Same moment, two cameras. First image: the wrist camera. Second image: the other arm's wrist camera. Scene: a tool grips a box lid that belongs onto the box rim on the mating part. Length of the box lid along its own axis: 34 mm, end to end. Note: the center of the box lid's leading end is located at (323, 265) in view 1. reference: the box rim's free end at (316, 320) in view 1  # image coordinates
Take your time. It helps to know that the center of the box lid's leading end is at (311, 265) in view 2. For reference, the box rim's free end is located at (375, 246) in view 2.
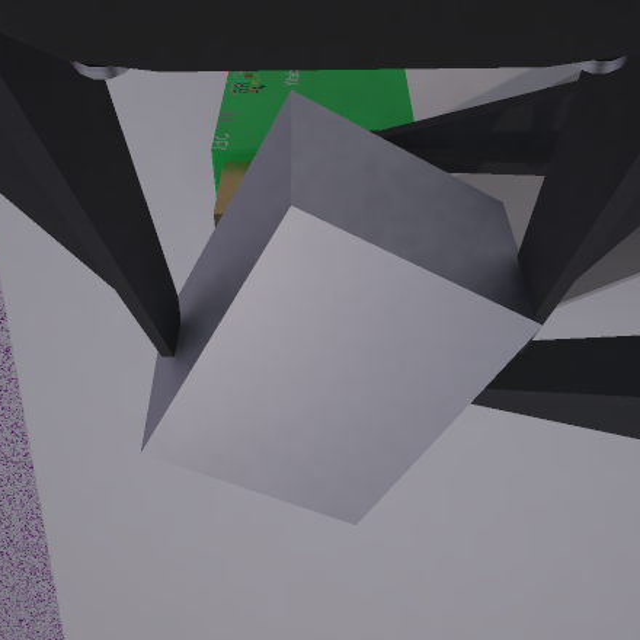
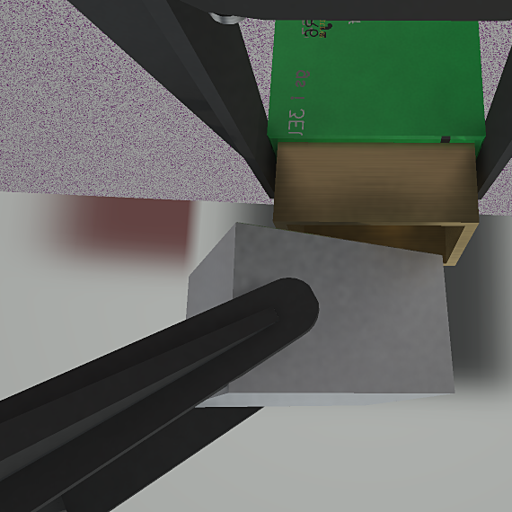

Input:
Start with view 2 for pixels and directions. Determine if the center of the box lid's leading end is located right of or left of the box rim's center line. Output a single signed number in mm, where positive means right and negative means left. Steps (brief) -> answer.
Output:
Leading end at (311, 265), box rim at (375, 246)
Gap along the axis ≈ 5.8 mm
Pushed straight on, it lands at (312, 243)
Its miss has a component of 62.2 px left
Scale that way ≈ 3.75 px/mm
Offset = 62.2 / 3.75 = 16.6 mm
Answer: -16.6
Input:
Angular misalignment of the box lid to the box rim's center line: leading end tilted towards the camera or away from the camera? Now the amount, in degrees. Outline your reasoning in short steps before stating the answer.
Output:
If it were straight, the box lid would be seen about 74° from end-on
It's seen about 72° from end-on
Its rear end leans 74 - 72 = 2° towards the camera, so its leading end points away from the camera
Answer: away, 2 degrees
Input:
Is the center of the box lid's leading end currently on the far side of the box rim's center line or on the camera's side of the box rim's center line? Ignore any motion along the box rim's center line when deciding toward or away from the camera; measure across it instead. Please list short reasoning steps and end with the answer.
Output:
View 2: leading end at (311, 265), box rim at (375, 246)
View 1: leading end at (323, 265), box rim at (316, 320)
Let g be the gap along the axis, d the offset away from view 2's camera, and s the offset to the right in view 2
s ≈ -16.6 mm
In view 2 it looks 5.0 mm out along the axis: 0.95 g + 0.31 d + 0.02 s = 5.0
In view 1 it looks 1.1 mm across the axis (right is positive): -1.0 d - 0.02 s = 1.1
Solving: g = 5.9 mm, d = -0.8 mm
Answer: camera's side
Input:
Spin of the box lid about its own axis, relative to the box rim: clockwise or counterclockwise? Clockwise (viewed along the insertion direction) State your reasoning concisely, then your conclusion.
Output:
Across its leading end, its midline runs from (209, 251) to (397, 276)
Matched to the box rim, that would run from (209, 269) to (413, 260)
So it's rolled about 30° clockwise
Answer: clockwise
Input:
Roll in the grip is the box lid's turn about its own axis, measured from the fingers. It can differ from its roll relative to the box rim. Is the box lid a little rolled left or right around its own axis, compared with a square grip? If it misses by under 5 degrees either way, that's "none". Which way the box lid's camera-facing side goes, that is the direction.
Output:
right
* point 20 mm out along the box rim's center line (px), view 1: (316, 383)
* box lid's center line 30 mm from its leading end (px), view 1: (328, 374)
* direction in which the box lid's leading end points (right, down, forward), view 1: [-0.03, -0.71, 0.71]
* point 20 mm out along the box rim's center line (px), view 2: (374, 320)
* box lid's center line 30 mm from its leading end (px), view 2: (312, 382)
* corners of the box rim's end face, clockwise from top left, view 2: (272, 221), (479, 222), (455, 265), (293, 264)
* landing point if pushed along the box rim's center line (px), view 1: (323, 249)
